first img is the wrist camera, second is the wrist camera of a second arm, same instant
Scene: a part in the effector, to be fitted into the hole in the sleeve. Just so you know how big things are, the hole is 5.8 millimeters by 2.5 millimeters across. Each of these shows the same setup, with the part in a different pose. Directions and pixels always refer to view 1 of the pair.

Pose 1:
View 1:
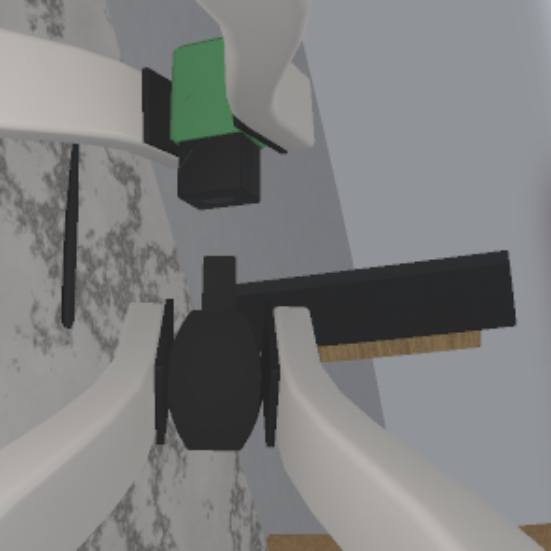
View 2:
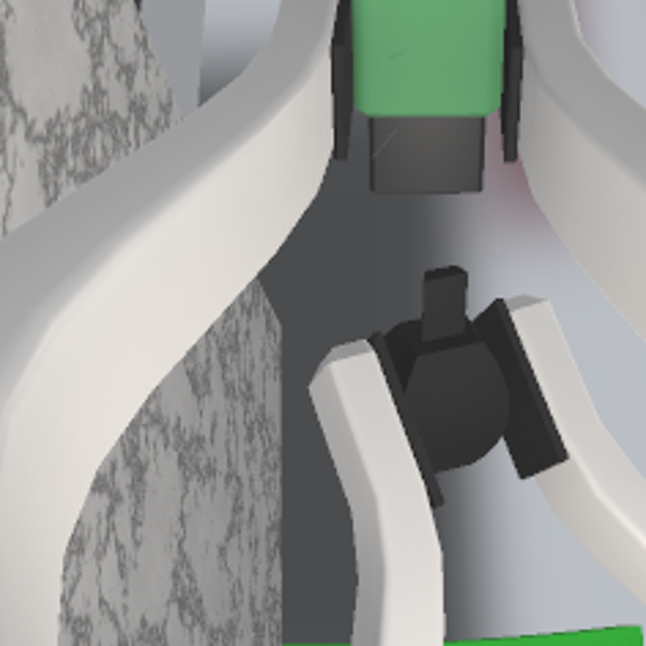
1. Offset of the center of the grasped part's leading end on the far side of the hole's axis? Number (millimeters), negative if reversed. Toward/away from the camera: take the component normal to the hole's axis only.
-4.3

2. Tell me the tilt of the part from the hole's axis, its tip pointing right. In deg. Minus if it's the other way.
1

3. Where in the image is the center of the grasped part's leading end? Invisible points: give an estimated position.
(220, 257)

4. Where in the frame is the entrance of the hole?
(219, 200)

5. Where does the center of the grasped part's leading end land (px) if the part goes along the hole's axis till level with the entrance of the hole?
(220, 193)

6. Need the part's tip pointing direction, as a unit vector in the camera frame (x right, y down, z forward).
[0.02, -0.97, 0.22]

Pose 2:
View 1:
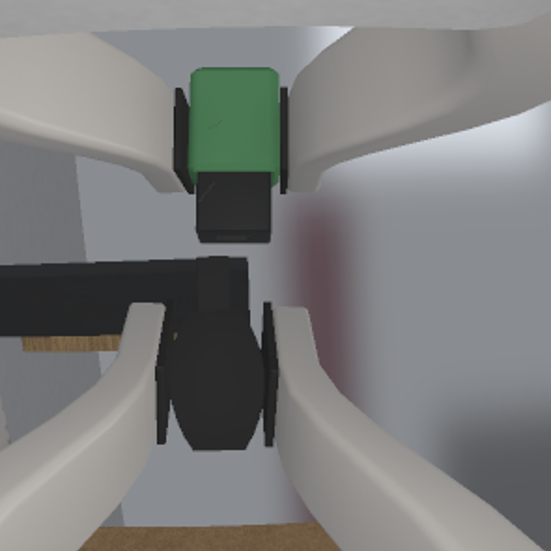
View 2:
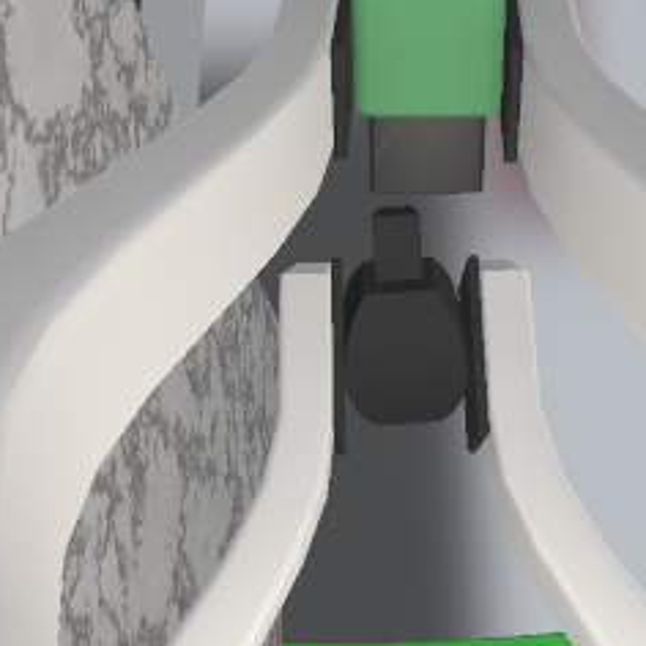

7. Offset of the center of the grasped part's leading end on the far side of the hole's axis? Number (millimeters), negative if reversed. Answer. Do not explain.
-1.8

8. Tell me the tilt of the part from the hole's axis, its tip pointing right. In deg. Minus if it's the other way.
-3

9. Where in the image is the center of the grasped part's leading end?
(212, 257)

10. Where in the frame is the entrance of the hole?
(234, 238)

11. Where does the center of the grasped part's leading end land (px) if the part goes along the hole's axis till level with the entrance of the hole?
(213, 235)

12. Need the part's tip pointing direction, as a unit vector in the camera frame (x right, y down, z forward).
[-0.04, -0.97, 0.22]

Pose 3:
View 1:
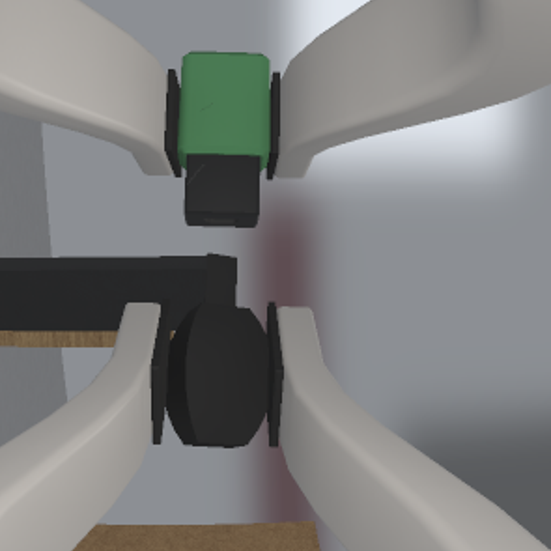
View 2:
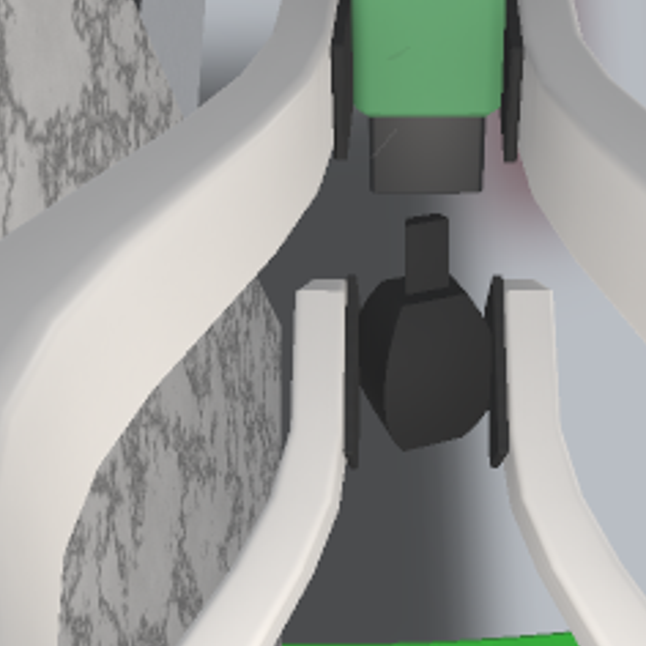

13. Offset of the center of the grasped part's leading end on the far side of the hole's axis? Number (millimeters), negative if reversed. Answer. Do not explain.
0.0

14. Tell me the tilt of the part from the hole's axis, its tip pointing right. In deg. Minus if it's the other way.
0

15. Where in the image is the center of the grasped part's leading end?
(220, 256)

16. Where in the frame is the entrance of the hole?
(221, 221)

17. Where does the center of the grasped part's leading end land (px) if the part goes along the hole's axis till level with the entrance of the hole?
(221, 221)

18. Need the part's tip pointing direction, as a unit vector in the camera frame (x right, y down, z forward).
[0.02, -0.93, 0.36]

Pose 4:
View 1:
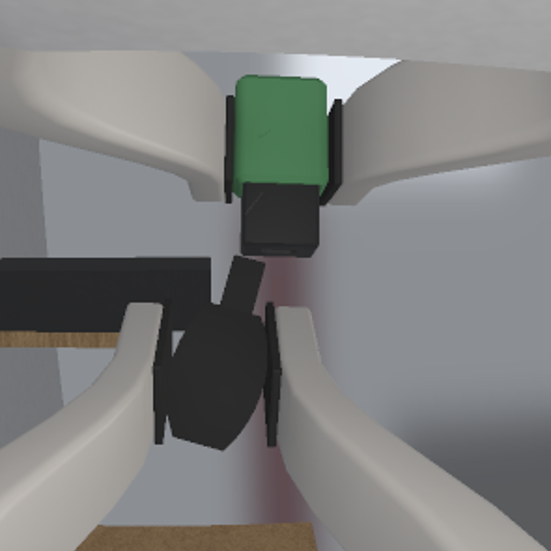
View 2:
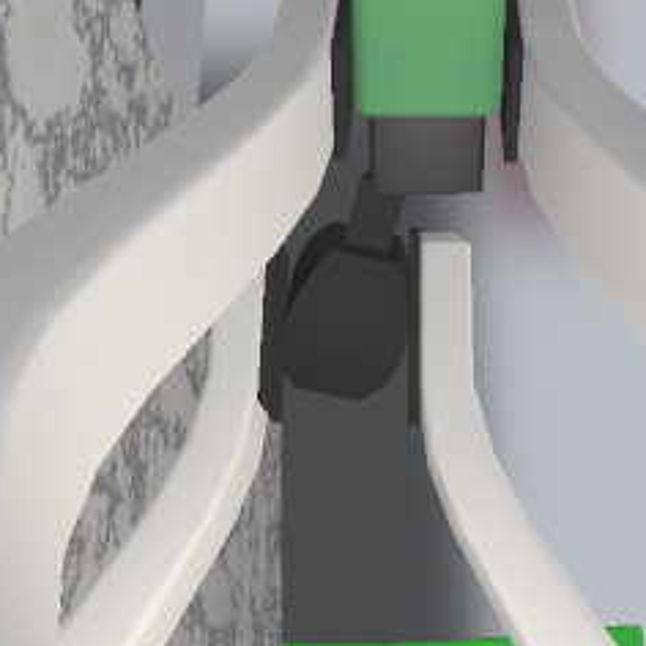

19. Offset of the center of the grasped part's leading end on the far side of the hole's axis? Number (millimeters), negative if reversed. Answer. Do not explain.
0.9

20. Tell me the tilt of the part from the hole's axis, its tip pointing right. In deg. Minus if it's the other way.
14

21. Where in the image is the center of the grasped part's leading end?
(249, 260)

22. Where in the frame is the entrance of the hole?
(278, 251)

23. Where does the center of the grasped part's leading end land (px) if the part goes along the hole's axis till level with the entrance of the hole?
(250, 252)

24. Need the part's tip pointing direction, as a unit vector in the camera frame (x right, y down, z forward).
[0.27, -0.93, 0.27]
